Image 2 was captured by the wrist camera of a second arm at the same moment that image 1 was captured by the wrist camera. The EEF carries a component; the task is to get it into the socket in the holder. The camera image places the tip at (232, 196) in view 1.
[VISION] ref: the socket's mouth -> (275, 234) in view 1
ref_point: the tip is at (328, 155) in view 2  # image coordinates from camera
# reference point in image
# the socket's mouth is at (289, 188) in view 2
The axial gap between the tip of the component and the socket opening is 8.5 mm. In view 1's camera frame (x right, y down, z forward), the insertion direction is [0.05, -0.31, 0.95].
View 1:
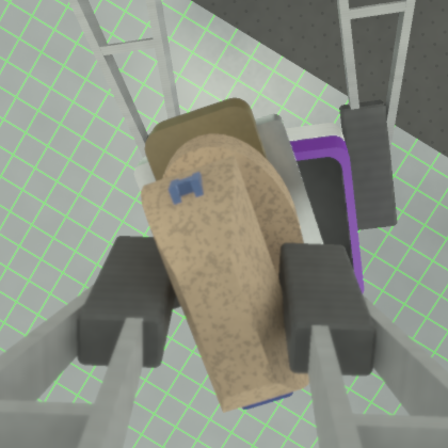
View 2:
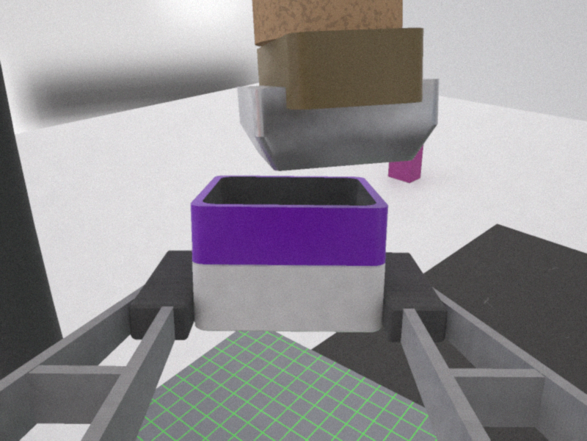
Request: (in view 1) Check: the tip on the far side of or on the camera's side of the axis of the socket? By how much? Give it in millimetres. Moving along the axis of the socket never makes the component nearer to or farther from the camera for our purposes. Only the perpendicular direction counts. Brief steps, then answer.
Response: View 1: tip at (232, 196), socket at (275, 234)
View 2: tip at (328, 155), socket at (289, 188)
Let g be the gap along the axis, d the offset away from view 1's camera, and s the offset to the right in view 1
s ≈ -10.1 mm
In view 1 it looks -7.5 mm out along the axis: 0.36 g + 0.93 d + 0.08 s = -7.5
In view 2 it looks 6.1 mm out along the axis: 0.98 g + 0.17 d + 0.04 s = 6.1
Solving: g = 8.5 mm, d = -10.5 mm
So: 10.5 mm to the camera's side
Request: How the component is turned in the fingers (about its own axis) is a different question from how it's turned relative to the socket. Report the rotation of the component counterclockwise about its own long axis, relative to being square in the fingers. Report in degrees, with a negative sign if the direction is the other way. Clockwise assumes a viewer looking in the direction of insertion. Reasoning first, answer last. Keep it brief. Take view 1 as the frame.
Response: Across its tip, its midline runs from (179, 213) to (286, 178)
Square in the fingers, that would run from (175, 193) to (289, 198)
So it's rolled about 21° counterclockwise
So: 21
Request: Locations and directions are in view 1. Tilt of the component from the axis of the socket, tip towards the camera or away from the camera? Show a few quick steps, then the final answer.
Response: If it were straight, the component would be seen about 19° from end-on
It's seen about 16° from end-on
Its tail end leans 19 - 16 = 3° towards the camera, so its tip points away from the camera
So: Away
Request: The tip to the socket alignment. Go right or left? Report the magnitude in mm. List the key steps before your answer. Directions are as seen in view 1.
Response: Tip at (232, 196), socket at (275, 234)
Gap along the axis ≈ 8.5 mm
Pushed straight in, it lands at (235, 184)
Its miss has a component of 46.1 px left
Scale that way ≈ 4.57 px/mm
Offset = 46.1 / 4.57 = 10.1 mm
So: 10.1 mm right
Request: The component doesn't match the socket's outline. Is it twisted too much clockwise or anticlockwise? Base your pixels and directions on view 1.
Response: anticlockwise
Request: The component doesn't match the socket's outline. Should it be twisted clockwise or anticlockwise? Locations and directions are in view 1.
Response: clockwise
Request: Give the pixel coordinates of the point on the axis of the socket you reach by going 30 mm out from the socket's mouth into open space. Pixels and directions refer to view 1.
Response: (273, 294)
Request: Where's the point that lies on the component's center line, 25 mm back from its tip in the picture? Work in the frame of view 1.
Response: (230, 236)
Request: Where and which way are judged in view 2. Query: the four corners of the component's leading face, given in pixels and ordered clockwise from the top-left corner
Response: (257, 152), (369, 143), (415, 160), (275, 171)
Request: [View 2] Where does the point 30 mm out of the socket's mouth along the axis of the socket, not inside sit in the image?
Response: (291, 38)
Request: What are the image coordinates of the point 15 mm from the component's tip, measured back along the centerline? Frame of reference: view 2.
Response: (326, 70)
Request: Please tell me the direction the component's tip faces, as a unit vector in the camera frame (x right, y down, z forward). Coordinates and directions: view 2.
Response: [0.05, 0.96, 0.27]
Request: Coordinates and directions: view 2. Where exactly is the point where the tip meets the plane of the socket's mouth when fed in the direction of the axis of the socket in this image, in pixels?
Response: (327, 201)
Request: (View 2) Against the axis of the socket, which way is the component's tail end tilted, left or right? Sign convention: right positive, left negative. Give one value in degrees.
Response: -3
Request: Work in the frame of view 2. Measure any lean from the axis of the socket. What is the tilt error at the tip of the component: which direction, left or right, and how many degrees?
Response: Right, 3°
